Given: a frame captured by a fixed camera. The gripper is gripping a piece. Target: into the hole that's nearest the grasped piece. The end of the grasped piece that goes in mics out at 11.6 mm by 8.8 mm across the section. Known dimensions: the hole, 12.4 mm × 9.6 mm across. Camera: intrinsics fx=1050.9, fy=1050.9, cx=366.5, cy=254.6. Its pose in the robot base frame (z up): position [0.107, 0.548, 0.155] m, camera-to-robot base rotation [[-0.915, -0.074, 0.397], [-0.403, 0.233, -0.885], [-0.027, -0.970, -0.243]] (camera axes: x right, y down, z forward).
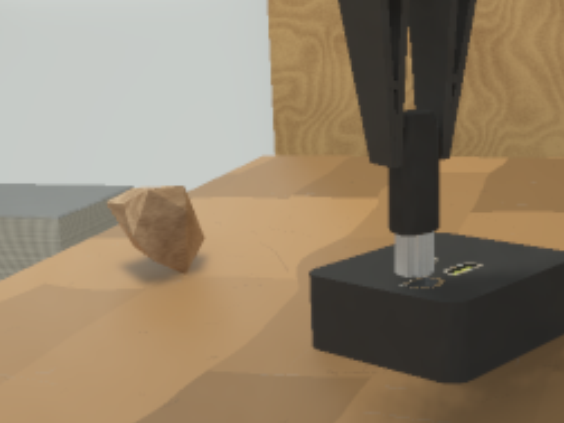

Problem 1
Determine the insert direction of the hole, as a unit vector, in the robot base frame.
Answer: [0.00, 0.00, -1.00]
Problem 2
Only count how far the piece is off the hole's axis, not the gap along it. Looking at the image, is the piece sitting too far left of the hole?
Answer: Yes
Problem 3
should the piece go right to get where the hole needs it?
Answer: yes
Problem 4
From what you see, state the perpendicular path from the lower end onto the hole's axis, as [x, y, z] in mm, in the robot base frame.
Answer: [-2.9, 0.6, 0.0]
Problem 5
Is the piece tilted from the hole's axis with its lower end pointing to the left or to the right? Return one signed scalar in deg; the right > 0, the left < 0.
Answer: -0.3
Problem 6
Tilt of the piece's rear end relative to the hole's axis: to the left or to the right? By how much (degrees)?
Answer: Right, 0.3°
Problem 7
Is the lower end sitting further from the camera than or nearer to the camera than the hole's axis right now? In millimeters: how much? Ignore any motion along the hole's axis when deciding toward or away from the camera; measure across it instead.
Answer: Can't tell exactly from this view: somewhere between 7.0 mm nearer and 5.0 mm further. I'd look again from closer, or from another side.
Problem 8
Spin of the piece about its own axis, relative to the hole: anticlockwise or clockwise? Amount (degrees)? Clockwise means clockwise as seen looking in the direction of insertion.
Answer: Unclear from this view: somewhere between 34.0° clockwise and 3.0° clockwise. A closer look or another angle would help.
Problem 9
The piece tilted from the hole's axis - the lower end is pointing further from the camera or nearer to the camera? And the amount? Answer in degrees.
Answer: Further, 1.8°
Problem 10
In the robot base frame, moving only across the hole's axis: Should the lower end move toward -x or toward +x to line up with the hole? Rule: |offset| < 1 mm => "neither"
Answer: -x
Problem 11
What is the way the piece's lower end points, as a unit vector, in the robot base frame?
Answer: [0.02, -0.03, -1.00]
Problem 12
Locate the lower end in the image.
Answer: (414, 273)
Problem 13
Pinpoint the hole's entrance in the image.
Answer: (422, 282)
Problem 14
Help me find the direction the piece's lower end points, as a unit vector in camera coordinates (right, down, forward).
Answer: [0.02, 0.96, 0.27]
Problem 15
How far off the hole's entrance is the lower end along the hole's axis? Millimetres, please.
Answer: 3.0 mm
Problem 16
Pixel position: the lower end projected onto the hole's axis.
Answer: (422, 274)
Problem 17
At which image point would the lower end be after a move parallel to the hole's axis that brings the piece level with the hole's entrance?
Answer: (415, 281)
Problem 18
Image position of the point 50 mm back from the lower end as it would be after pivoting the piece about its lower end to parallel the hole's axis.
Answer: (412, 125)
